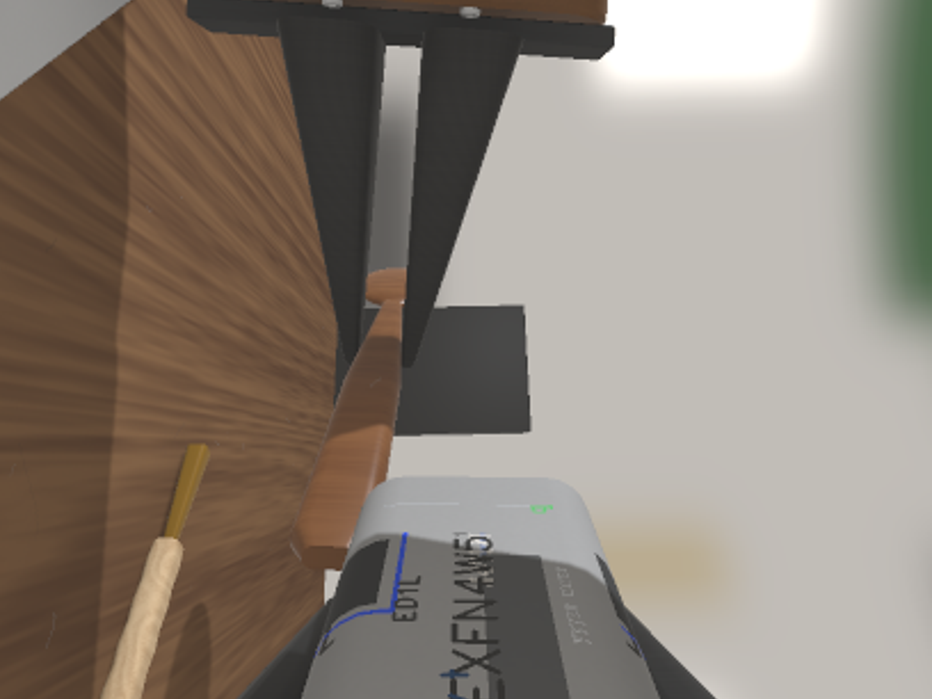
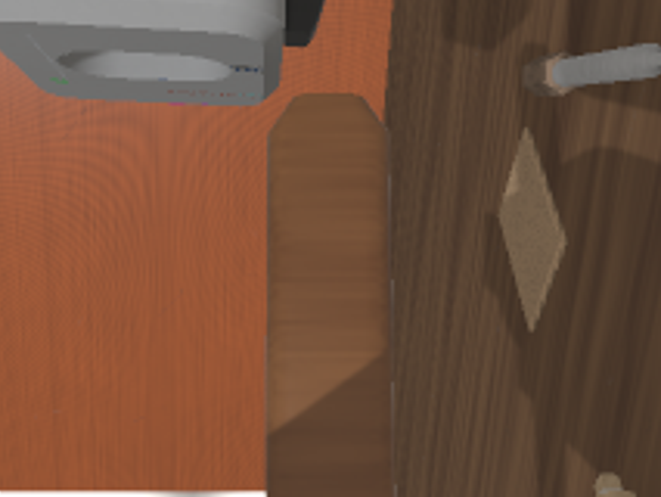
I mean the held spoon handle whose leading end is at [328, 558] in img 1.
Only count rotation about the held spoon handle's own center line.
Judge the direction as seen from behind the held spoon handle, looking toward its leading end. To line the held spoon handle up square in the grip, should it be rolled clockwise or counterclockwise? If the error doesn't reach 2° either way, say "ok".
ok
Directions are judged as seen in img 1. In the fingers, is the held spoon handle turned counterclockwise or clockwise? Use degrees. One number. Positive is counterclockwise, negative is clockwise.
0
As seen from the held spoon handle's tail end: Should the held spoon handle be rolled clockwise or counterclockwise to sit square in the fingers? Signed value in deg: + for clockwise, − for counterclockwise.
0
